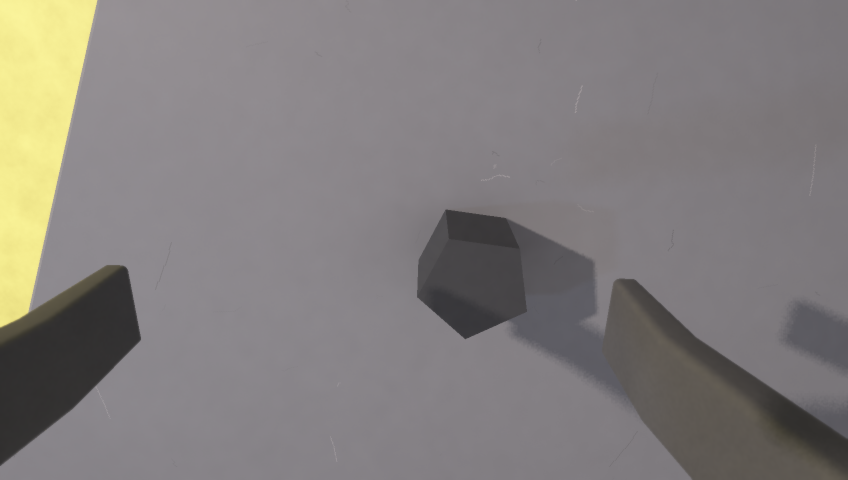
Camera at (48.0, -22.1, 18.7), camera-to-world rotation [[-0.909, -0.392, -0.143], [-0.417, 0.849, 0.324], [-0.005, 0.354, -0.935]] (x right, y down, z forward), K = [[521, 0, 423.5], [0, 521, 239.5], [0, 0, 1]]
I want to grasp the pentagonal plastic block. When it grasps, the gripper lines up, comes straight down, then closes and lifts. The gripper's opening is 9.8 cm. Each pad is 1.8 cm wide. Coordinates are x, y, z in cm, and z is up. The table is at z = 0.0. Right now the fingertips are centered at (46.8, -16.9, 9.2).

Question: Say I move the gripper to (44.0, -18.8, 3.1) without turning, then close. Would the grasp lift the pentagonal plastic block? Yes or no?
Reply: No
